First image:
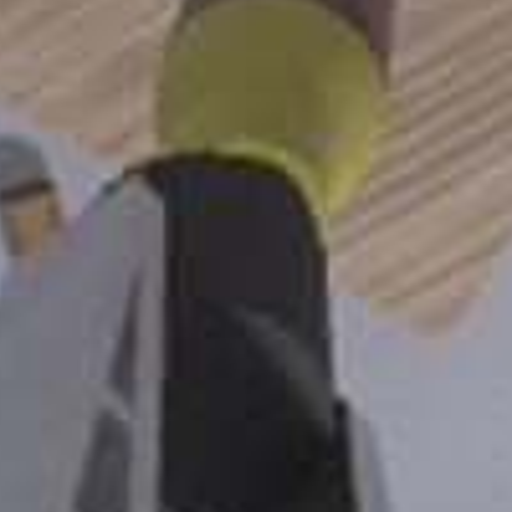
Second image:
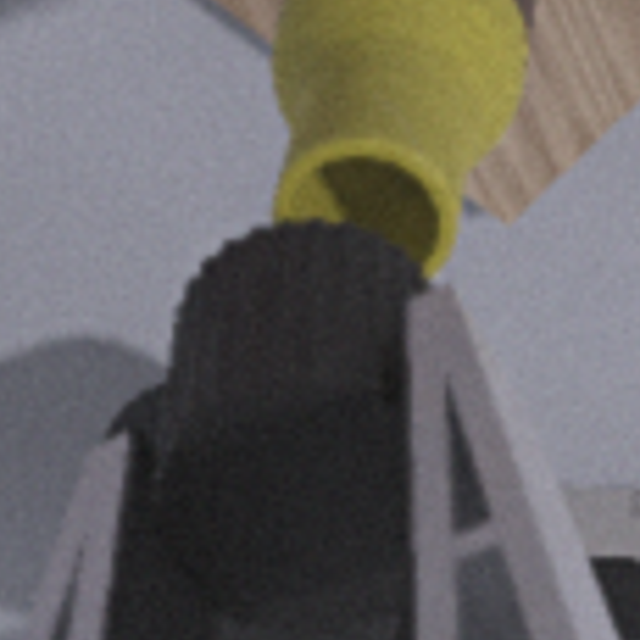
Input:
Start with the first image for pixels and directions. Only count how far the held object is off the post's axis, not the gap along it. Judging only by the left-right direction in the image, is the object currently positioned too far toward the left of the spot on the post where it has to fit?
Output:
Yes
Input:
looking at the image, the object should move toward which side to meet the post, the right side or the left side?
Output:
the right side
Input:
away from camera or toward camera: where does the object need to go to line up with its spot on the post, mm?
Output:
away from camera, 1 mm
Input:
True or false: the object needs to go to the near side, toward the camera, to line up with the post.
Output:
False
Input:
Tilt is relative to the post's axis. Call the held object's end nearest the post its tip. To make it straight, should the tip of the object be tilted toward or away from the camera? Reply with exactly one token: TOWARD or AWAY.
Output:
AWAY
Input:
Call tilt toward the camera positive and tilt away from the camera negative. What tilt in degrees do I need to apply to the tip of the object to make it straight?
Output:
-4°
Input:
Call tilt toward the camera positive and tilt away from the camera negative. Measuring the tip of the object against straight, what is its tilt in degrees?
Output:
+4°
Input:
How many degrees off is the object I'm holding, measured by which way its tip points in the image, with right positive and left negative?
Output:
-7°
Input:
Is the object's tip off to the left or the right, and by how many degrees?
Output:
The left, 7°
